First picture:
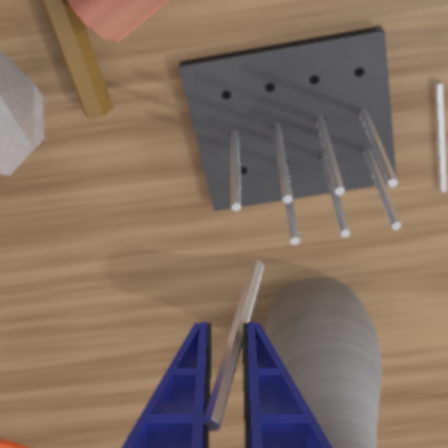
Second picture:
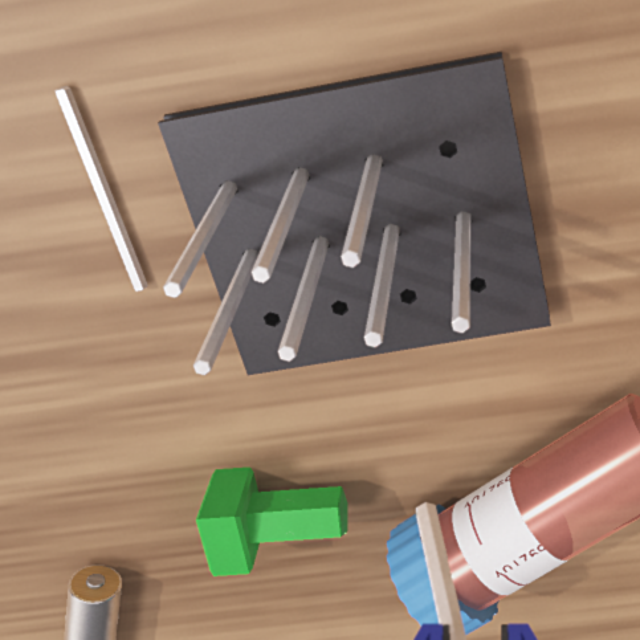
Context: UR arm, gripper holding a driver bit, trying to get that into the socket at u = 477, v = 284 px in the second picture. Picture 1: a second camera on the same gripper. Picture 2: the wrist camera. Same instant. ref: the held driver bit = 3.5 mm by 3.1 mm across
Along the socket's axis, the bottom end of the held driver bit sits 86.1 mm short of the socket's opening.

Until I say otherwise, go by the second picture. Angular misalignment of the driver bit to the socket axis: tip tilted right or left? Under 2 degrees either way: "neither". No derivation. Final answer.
Left
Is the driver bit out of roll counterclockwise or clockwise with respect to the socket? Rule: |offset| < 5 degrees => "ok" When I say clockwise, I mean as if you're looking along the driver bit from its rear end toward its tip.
Clockwise
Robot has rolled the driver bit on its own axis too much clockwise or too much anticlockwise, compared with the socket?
clockwise
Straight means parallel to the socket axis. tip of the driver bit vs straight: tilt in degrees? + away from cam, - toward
-7°
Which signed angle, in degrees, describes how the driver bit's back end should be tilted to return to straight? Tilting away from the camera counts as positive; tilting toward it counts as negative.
-7°
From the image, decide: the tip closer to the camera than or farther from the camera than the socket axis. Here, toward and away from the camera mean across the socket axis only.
Closer
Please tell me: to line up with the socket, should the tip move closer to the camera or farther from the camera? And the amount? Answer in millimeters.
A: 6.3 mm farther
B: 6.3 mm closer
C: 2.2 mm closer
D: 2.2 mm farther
A
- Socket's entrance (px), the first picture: (226, 94)
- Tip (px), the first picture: (257, 265)
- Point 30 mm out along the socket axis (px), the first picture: (226, 134)
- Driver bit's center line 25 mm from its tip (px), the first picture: (239, 328)
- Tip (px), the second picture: (425, 509)
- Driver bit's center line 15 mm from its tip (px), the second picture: (442, 586)
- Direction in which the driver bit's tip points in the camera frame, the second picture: [-0.21, -0.56, 0.80]
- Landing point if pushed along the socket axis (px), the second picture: (442, 260)
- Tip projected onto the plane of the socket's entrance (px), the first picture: (248, 110)
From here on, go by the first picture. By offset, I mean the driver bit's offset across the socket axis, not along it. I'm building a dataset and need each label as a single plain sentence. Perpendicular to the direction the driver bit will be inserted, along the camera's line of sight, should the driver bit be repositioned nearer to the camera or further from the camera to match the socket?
It should be repositioned nearer to the camera.
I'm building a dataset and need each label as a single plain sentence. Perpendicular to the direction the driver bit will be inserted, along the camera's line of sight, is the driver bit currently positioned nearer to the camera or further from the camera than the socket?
It is positioned further from the camera.
